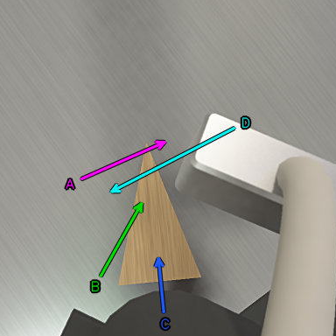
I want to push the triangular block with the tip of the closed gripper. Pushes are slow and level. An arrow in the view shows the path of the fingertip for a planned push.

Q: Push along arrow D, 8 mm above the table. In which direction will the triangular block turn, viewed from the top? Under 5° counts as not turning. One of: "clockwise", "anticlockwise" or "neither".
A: anticlockwise

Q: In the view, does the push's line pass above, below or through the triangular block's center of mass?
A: Above it

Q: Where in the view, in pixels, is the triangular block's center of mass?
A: [155, 233]

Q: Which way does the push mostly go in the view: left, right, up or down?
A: left
